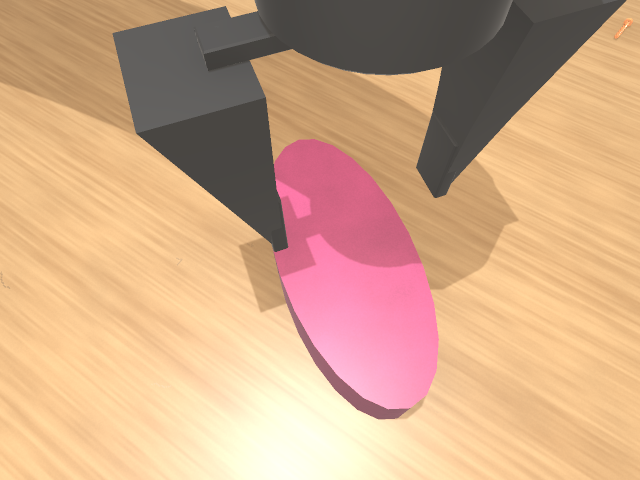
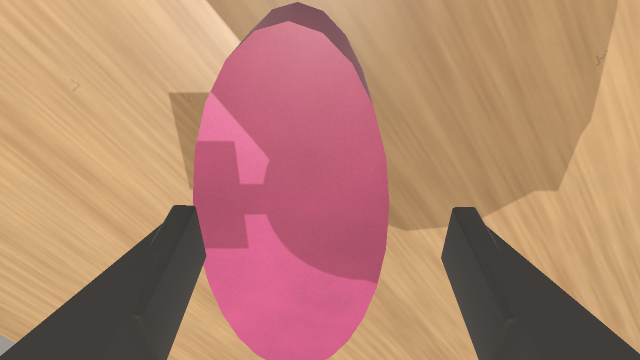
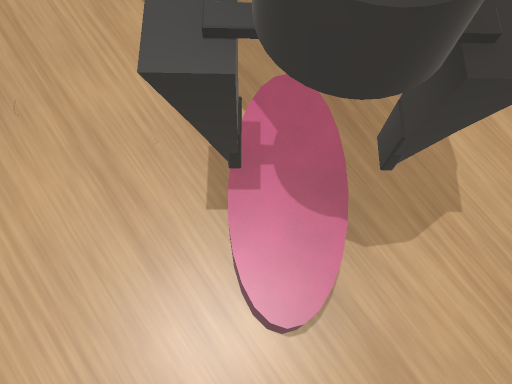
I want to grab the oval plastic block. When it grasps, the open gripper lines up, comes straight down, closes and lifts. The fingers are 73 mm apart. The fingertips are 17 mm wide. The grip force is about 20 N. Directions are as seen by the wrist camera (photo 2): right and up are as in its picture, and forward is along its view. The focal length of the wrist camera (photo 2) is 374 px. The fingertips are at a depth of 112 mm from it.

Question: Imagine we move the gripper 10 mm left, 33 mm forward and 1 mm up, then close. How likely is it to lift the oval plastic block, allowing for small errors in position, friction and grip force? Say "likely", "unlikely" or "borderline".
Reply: likely
